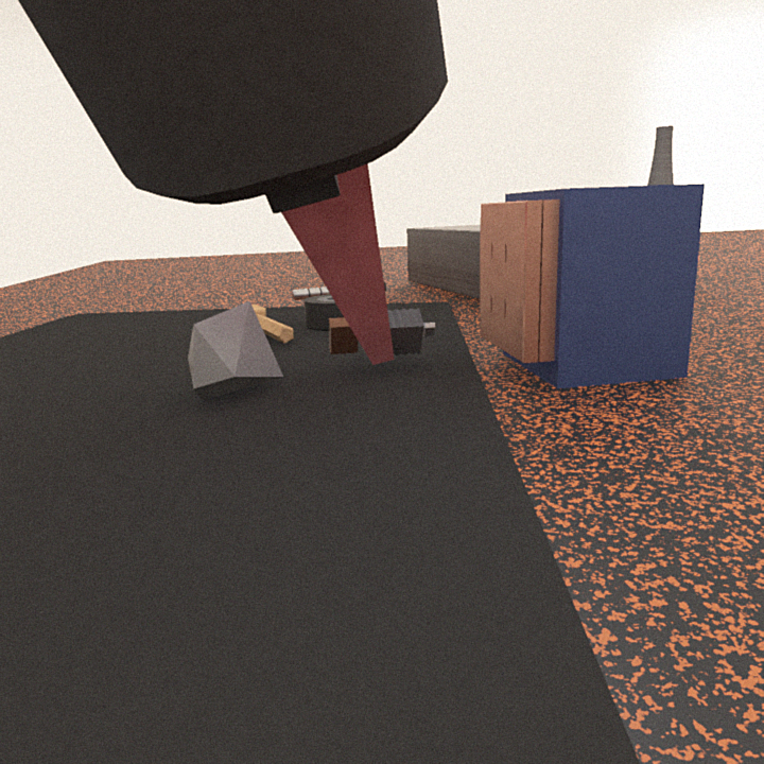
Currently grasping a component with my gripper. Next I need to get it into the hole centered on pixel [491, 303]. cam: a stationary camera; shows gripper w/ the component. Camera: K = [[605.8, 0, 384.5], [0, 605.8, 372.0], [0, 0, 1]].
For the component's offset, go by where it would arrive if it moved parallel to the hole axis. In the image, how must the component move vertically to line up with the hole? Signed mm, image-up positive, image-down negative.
+8 mm

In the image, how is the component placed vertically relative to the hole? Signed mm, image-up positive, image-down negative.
-8 mm

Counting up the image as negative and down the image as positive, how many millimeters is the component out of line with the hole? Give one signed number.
+8 mm

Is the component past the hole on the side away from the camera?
Yes
